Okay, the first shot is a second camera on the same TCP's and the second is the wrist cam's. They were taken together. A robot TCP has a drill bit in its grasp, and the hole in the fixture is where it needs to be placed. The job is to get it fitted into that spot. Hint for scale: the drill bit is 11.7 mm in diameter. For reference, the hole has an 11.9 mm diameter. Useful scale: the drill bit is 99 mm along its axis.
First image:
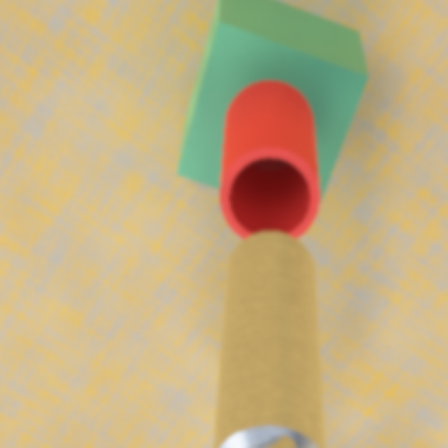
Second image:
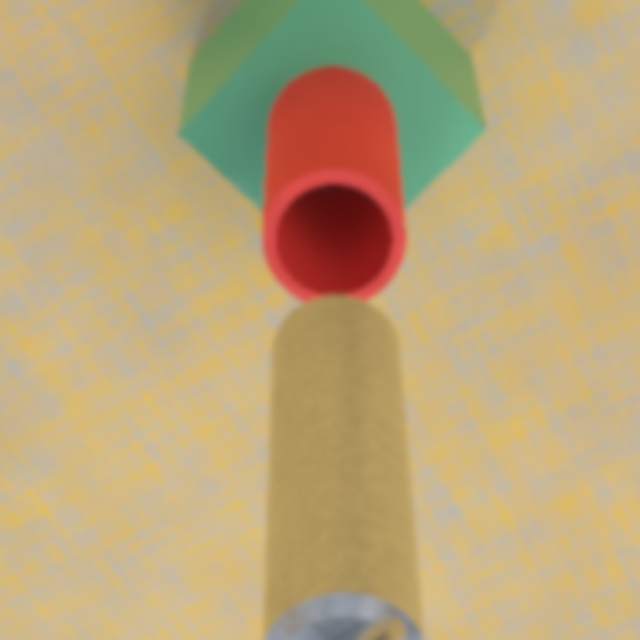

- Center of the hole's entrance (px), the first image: (269, 198)
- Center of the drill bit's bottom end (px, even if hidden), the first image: (270, 270)
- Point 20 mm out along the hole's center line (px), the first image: (270, 263)
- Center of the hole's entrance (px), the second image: (334, 241)
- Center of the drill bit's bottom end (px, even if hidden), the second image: (336, 349)
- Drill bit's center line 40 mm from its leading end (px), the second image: (343, 628)
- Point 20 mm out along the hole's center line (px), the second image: (336, 339)
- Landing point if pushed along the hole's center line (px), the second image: (334, 240)
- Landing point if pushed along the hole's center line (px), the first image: (270, 199)
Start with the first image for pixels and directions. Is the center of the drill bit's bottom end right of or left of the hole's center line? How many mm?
0.0 mm
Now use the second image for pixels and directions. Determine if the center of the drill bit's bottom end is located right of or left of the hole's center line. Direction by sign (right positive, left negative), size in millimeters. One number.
0.0
